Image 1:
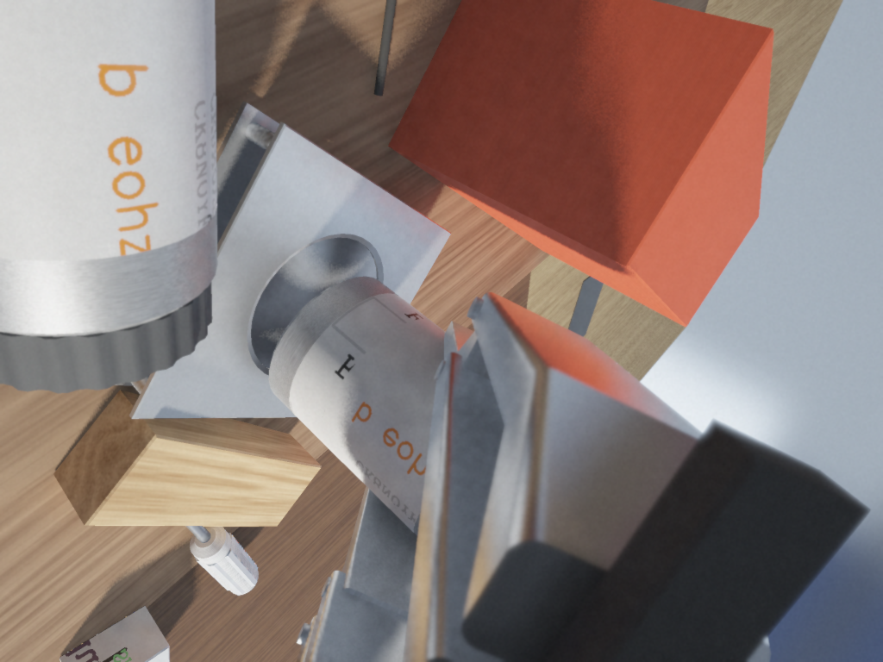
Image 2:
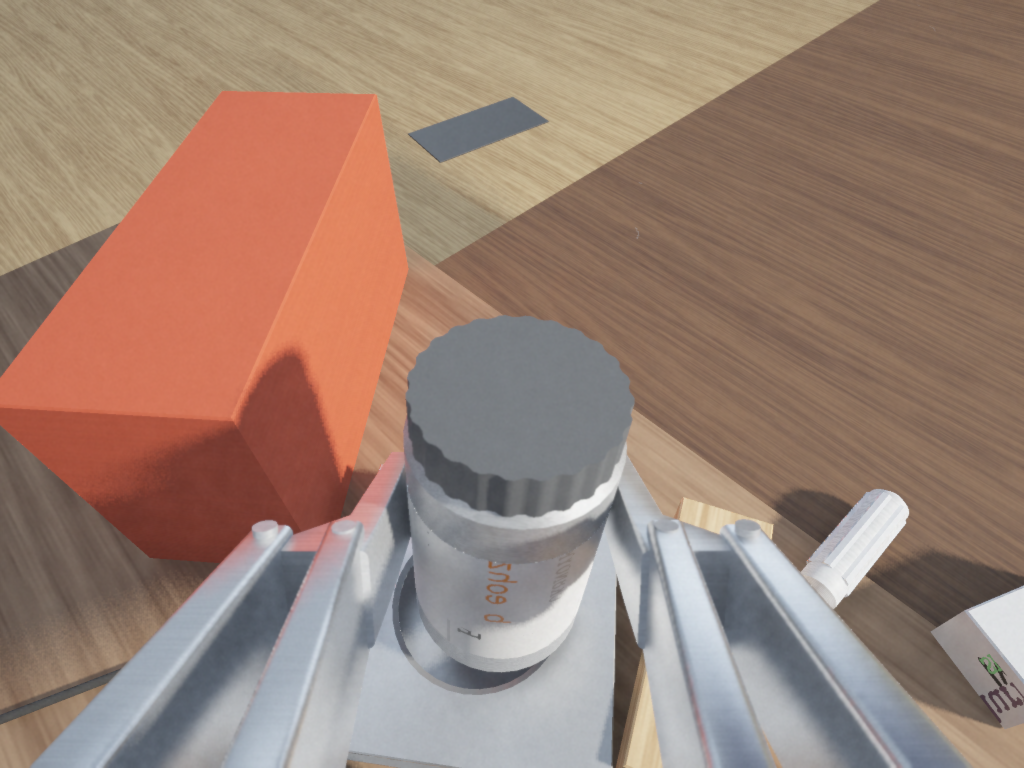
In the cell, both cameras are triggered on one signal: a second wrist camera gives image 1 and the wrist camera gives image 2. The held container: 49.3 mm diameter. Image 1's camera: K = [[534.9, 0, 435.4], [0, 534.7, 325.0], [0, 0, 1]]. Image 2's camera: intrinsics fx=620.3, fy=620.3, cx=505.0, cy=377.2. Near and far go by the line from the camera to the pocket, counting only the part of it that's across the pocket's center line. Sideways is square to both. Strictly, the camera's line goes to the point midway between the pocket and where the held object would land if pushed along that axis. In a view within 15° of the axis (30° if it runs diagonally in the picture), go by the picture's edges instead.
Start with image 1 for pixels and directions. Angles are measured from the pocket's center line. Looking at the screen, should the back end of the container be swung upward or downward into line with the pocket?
upward
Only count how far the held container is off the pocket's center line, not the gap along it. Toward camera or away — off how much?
3 mm away from the camera.
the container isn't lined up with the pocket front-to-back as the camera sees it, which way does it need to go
forward, toward the camera
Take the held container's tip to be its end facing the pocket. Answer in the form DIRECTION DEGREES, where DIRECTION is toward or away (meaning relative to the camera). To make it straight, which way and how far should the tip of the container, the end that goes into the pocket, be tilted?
away 7
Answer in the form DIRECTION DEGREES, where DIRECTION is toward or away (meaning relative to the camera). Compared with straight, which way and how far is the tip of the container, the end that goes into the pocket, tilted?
toward 7
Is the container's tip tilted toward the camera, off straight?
Yes.
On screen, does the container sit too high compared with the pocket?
No
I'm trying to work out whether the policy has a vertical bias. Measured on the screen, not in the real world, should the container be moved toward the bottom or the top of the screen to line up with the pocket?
Top
